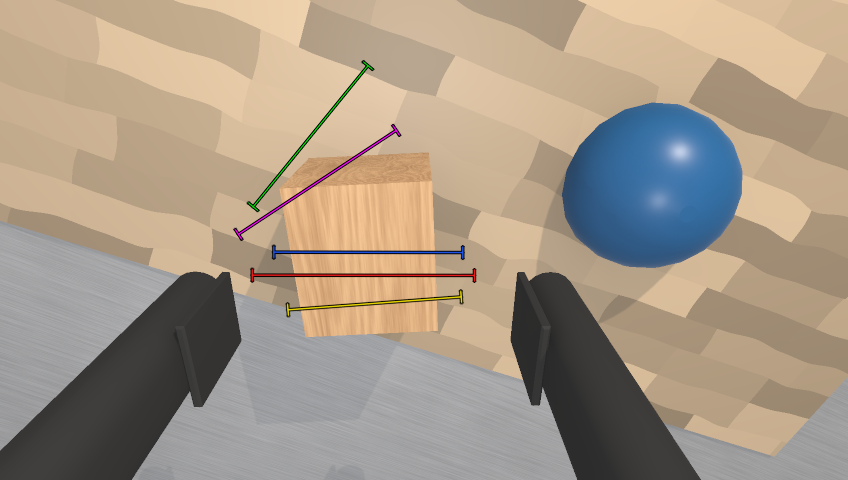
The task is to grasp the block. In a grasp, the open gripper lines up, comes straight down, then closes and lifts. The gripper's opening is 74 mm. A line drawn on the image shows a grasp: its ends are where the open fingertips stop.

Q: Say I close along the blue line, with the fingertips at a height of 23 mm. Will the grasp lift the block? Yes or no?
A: Yes
